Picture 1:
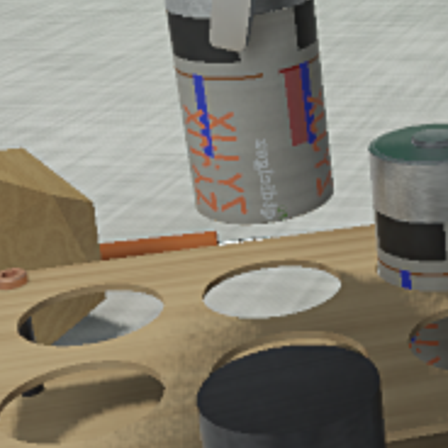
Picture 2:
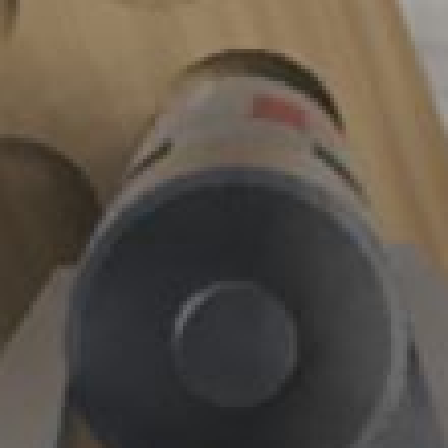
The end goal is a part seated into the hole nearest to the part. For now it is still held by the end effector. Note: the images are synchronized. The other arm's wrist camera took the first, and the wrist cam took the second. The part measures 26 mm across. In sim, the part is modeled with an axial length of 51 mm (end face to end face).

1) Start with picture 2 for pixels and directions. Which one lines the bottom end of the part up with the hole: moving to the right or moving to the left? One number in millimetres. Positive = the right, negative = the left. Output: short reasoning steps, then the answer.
Tip at [245, 187], hole at [245, 148]
Gap along the axis ≈ 18.8 mm
Pushed straight in, it lands at [241, 154]
Its miss has a component of 4.3 px to the left
Scale that way ≈ 7.48 px/mm
Offset = 4.3 / 7.48 = 0.6 mm
Answer: 0.6

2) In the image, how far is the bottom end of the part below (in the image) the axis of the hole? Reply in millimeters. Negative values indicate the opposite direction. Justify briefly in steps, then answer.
Tip at [245, 187], hole at [245, 148]
Gap along the axis ≈ 18.8 mm
Pushed straight in, it lands at [241, 154]
Its miss has a component of 6.5 px toward the bottom of the picture
Scale that way ≈ 7.49 px/mm
Offset = 6.5 / 7.49 = 0.9 mm
Answer: 0.9

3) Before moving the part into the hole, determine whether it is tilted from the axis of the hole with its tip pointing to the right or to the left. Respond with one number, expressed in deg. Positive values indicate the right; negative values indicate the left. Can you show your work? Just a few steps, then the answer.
Tip at [245, 187]
50 mm back along its center line: [235, 340]
If it were straight, that would be at [262, 339]
The difference has a component of 26.4 px to the left
At about 13.39 px/mm, that's 26.4 / 13.39 = 2.0 mm
Its tail end leans asin(2.0 / 50) = 2° that way, so its tip points to the right
Answer: 2
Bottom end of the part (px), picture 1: [265, 198]
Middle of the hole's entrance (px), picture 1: [272, 287]
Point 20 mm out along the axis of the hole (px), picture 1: [261, 190]
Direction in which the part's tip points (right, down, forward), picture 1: [0.05, 0.93, 0.37]
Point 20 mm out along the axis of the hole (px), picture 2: [250, 181]
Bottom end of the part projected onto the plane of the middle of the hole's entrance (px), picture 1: [276, 288]

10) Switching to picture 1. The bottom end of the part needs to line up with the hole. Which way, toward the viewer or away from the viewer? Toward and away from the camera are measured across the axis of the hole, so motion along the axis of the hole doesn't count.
Away

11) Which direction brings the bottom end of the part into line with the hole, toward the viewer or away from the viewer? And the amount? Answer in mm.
Away, 0.8 mm
